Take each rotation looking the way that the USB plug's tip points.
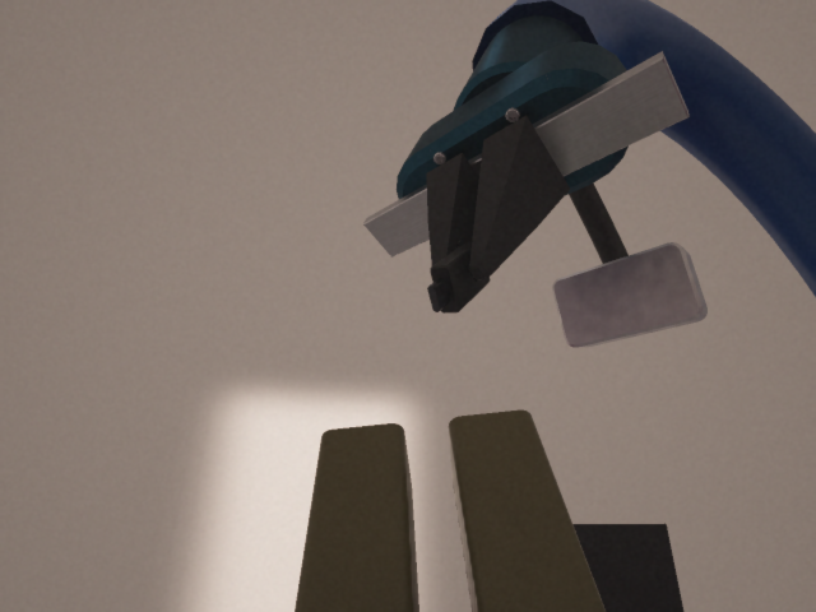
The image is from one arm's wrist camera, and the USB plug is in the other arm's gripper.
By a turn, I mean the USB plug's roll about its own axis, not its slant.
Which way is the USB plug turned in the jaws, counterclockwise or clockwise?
Counterclockwise
